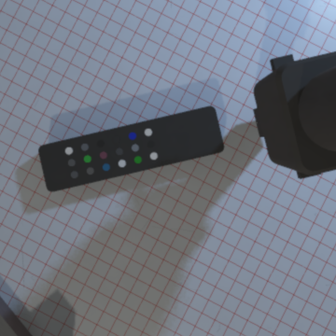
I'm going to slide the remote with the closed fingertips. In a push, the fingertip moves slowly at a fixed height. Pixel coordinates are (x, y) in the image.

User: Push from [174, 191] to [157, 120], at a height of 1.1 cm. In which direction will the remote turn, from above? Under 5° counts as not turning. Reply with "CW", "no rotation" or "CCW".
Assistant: CCW
